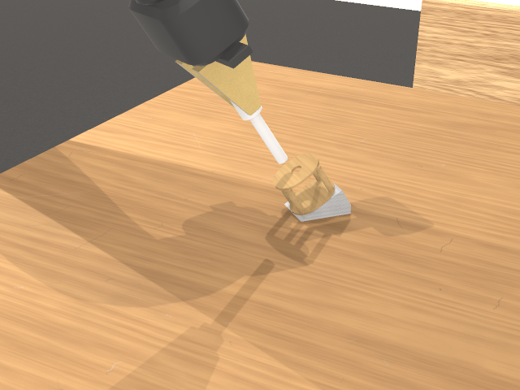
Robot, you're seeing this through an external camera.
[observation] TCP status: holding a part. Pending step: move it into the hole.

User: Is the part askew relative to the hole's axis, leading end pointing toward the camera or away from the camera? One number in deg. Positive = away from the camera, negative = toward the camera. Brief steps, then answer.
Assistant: If it were straight, the part would be seen about 58° from end-on
It's seen about 58° from end-on
Its back end leans 58 - 58 = 0°
=> 0

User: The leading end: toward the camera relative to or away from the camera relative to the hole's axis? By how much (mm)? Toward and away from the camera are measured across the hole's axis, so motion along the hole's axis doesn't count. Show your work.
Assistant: Leading end at [283, 160], hole at [296, 169]
Gap along the axis ≈ 12.0 mm
Pushed straight in, it lands at [290, 171]
Its miss has a component of 1.4 px away from the camera
Scale that way ≈ 0.74 px/mm
Offset = 1.4 / 0.74 = 1.9 mm
=> 1.9 mm away

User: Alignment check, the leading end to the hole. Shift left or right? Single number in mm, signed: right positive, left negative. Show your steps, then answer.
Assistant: Leading end at [283, 160], hole at [296, 169]
Gap along the axis ≈ 12.0 mm
Pushed straight in, it lands at [290, 171]
Its miss has a component of 5.9 px left
Scale that way ≈ 1.36 px/mm
Offset = 5.9 / 1.36 = 4.3 mm
=> 4.3
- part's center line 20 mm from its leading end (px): [270, 140]
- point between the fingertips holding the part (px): [248, 108]
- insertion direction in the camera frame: [0.48, 0.69, 0.55]
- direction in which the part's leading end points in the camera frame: [0.48, 0.69, 0.54]
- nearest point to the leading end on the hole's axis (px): [288, 158]
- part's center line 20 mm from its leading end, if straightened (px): [270, 140]
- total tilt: 0°
